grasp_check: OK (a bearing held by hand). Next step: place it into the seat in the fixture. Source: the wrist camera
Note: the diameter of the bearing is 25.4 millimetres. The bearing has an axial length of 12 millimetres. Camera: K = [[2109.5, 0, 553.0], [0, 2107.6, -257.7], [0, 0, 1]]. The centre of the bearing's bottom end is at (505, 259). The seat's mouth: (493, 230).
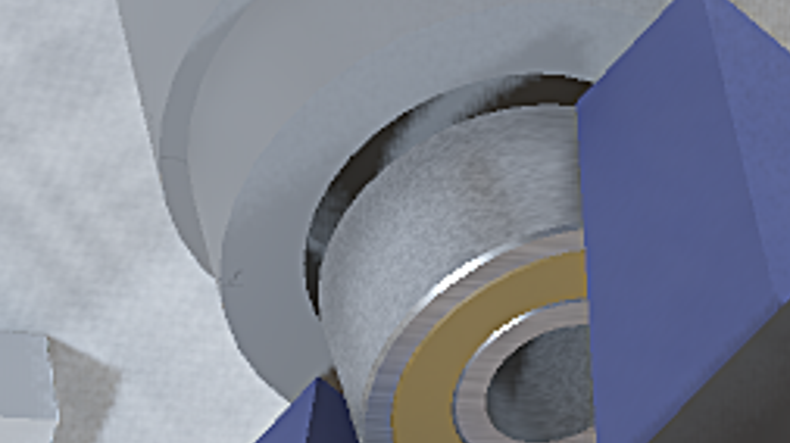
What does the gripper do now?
It's lined up and straight, so slide it straight in.
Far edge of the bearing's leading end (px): (557, 379)
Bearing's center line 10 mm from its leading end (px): (552, 366)
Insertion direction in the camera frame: [-0.31, -0.47, 0.83]
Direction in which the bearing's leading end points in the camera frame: [-0.31, -0.47, 0.83]
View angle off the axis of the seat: 45 degrees
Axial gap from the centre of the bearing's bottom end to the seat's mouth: 3 mm
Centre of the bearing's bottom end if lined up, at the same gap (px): (505, 259)
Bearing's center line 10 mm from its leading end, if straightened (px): (552, 366)
